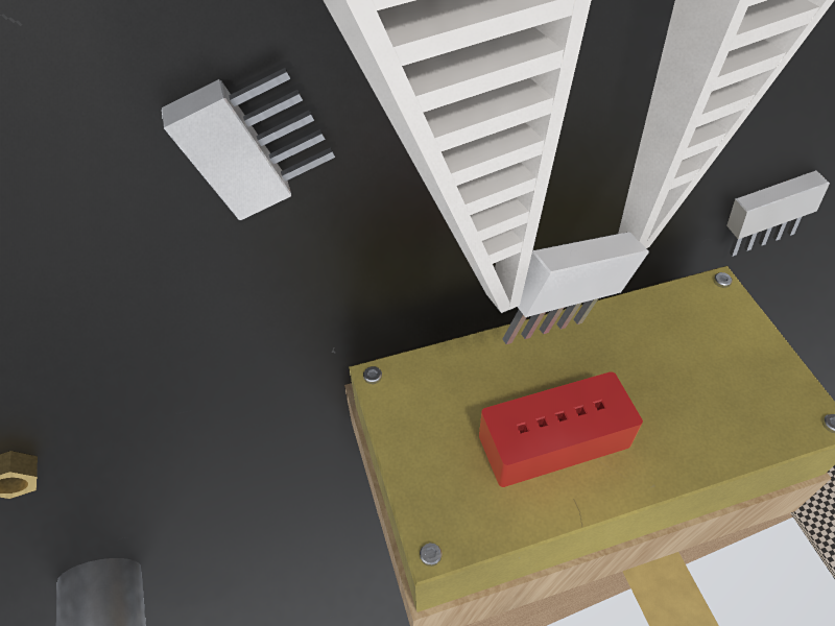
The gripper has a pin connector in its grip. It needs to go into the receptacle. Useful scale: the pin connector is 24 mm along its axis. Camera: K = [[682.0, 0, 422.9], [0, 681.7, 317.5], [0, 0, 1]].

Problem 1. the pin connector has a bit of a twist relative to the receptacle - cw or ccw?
ccw
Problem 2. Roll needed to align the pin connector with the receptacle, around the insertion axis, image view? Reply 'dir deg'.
cw 11
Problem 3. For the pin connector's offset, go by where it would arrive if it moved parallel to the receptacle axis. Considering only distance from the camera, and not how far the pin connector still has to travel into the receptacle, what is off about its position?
It is too far from the camera
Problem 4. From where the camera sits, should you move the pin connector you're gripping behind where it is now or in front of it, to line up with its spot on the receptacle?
In front
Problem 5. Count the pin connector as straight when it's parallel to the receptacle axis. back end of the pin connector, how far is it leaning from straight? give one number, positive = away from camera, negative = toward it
+11°
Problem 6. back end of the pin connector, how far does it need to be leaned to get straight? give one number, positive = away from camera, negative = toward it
-11°
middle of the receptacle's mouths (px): (561, 416)
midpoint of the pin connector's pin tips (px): (543, 330)
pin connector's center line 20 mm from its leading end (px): (584, 264)
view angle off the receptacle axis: 31°
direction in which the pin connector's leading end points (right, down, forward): [-0.27, 0.66, 0.70]
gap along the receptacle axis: 27.8 mm
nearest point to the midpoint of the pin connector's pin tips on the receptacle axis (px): (581, 351)
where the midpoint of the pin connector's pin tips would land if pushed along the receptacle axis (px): (529, 397)
